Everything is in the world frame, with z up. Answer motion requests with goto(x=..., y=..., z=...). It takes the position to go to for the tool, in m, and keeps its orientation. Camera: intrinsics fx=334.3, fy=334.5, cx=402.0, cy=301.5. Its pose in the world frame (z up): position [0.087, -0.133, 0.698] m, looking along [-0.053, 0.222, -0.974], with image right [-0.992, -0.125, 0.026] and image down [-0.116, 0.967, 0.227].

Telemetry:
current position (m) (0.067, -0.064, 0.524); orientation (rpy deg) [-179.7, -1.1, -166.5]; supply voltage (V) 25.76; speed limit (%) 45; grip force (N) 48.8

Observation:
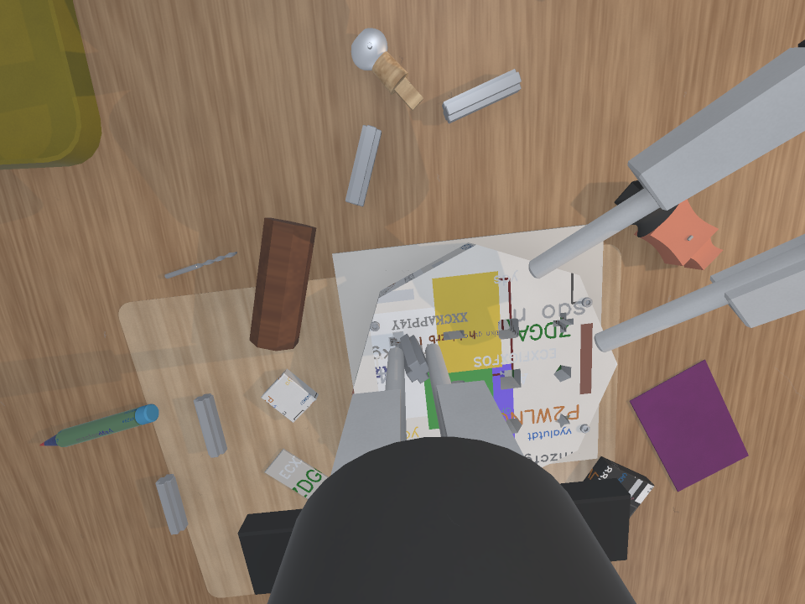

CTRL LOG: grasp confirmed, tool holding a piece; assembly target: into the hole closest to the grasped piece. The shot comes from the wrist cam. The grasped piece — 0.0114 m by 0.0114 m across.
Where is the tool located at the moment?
(0.067, -0.064, 0.524)

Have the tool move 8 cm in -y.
goto(x=0.067, y=-0.144, z=0.524)

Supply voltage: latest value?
25.76 V
